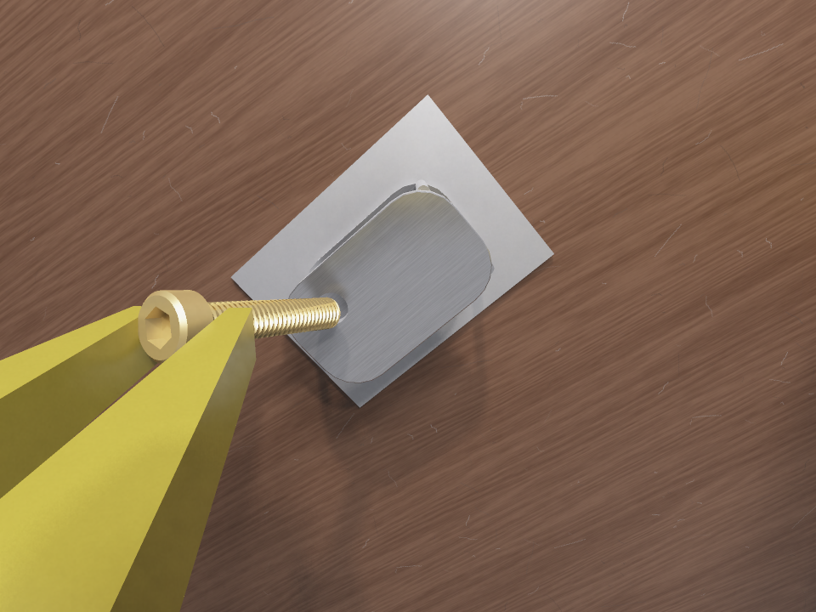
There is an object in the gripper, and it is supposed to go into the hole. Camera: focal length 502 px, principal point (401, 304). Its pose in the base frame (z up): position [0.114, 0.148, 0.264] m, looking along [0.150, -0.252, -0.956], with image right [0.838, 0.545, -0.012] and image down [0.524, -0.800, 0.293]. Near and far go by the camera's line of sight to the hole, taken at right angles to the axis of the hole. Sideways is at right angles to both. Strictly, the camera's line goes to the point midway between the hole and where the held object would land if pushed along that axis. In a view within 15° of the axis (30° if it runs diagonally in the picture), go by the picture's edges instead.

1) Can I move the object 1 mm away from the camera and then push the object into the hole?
Not yet. Swing the object's back end 31 deg right, pivoting on its tip. Then make that move, and push it straight in.

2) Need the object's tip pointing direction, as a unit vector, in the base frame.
[0.51, 0.07, -0.86]

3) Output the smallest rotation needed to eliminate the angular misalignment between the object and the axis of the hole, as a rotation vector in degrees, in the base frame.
[-4, 31, 0]

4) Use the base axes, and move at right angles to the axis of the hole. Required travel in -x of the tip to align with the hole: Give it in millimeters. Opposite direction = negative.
0

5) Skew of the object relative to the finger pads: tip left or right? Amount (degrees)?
right, 28 deg
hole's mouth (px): (331, 308)
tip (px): (328, 313)
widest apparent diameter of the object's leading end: 31 px
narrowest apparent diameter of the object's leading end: 25 px
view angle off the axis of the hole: 19 deg
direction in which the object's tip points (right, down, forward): [0.47, -0.04, 0.88]
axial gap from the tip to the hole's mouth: 9 mm
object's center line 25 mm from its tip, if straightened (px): (316, 337)
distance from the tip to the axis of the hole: 1 mm
